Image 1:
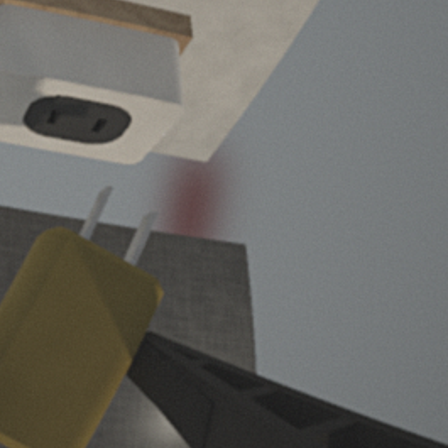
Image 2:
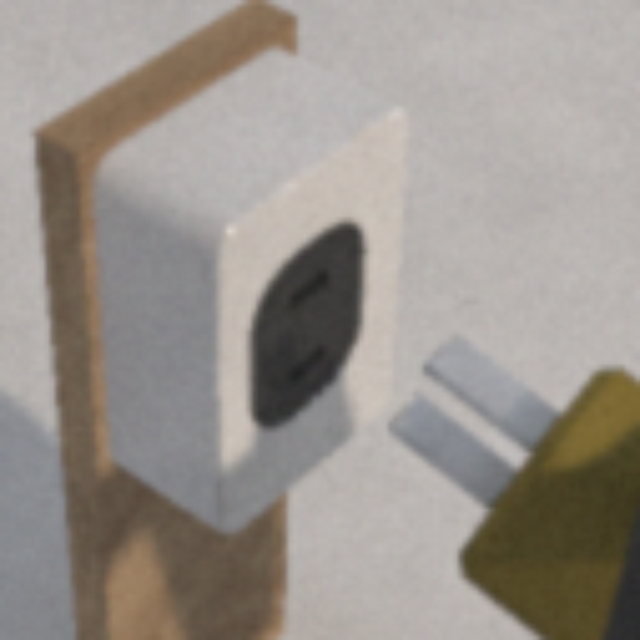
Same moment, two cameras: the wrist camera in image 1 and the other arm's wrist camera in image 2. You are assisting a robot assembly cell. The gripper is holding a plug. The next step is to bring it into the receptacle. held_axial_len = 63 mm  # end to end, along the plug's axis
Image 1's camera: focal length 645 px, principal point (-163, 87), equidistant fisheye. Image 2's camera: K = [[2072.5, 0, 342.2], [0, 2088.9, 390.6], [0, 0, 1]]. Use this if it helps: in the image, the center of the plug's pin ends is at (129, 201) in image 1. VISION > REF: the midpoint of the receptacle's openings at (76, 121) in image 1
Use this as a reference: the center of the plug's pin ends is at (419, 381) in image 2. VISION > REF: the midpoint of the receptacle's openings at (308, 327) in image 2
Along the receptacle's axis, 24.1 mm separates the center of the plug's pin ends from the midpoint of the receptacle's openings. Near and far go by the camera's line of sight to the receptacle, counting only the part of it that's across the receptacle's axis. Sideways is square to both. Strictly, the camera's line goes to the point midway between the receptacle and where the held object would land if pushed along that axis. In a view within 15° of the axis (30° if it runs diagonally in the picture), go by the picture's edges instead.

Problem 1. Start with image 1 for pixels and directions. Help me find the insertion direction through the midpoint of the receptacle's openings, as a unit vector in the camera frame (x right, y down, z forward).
[0.22, -0.84, 0.49]
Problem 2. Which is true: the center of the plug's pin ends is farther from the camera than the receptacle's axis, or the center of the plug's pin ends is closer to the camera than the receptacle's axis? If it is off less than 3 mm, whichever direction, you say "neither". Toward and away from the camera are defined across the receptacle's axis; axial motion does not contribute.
closer
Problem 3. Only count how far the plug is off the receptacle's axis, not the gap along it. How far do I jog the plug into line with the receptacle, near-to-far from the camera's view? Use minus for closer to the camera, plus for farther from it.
+4.6 mm
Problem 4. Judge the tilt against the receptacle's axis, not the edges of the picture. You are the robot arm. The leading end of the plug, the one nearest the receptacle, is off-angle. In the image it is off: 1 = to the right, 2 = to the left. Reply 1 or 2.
1
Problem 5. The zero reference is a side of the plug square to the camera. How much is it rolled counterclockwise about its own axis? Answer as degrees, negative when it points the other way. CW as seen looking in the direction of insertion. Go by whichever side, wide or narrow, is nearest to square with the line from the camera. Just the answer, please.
-12.7
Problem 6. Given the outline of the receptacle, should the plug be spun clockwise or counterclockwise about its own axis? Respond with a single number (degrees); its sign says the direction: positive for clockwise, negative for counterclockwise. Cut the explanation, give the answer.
+0.3
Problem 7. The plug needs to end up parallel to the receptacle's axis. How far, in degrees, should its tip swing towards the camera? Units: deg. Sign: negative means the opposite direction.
-0.5
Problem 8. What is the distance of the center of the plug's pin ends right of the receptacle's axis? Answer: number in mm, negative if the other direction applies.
+14.1
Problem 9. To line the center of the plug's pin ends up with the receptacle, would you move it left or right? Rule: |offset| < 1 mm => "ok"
left
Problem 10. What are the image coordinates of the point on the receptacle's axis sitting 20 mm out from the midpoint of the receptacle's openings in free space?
(73, 191)
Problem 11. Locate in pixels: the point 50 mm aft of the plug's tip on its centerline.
(31, 393)
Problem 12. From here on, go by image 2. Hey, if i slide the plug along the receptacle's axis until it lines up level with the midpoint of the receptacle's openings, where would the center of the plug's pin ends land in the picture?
(263, 290)
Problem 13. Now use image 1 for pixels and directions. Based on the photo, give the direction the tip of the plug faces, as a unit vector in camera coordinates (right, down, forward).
[0.54, -0.79, 0.31]
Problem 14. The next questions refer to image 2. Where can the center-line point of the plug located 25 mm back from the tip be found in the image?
(591, 514)
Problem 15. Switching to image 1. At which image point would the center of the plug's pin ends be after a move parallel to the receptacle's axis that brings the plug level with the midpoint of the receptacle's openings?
(130, 113)
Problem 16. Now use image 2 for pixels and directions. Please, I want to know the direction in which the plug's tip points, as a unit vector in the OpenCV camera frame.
[-0.79, -0.61, 0.11]
